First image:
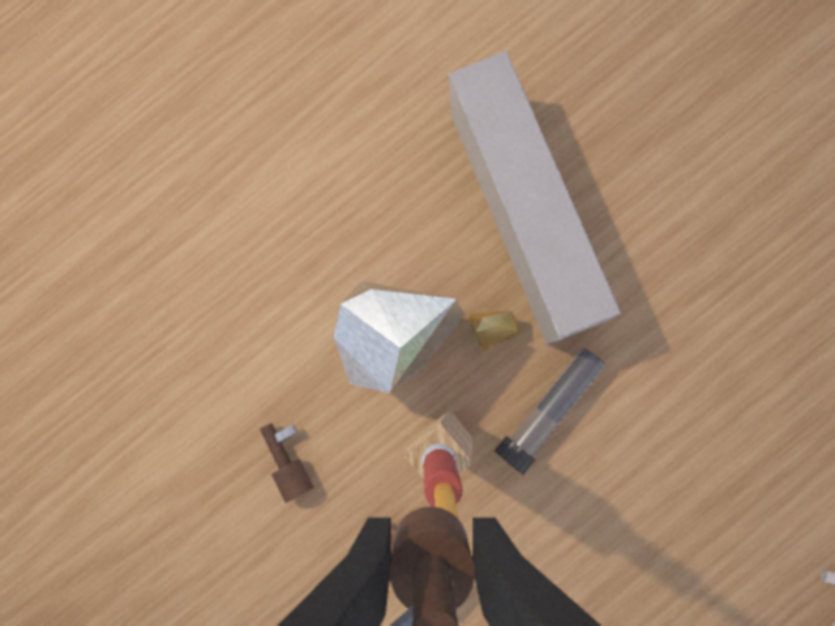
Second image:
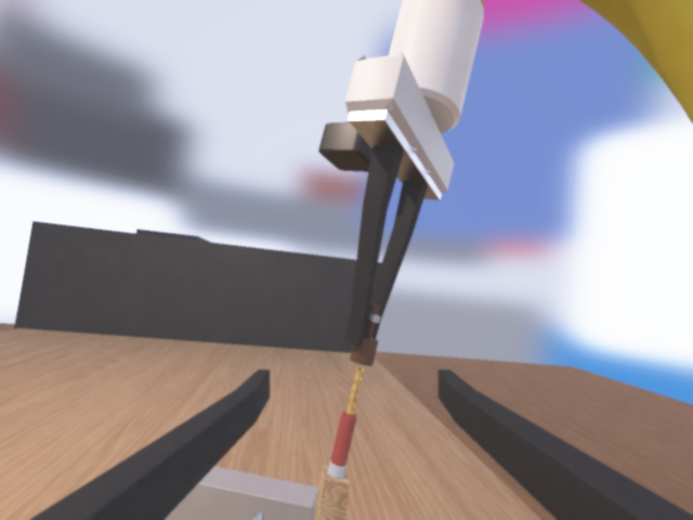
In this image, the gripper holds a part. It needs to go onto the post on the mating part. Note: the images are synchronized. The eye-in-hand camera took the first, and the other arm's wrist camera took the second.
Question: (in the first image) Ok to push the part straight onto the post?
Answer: No. Shift the part 4 mm to the right and 1 mm nearer to the camera. Then slide it straight on.
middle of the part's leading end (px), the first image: (430, 543)
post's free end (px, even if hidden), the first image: (449, 528)
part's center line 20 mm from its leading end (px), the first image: (432, 582)
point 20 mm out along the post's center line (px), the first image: (454, 563)
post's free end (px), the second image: (360, 367)
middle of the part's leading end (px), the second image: (361, 362)
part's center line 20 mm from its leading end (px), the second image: (368, 332)
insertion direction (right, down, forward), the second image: [-0.23, 0.97, -0.09]
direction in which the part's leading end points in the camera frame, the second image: [-0.23, 0.97, -0.09]
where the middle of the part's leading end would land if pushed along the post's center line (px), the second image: (359, 368)
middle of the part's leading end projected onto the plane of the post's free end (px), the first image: (430, 536)
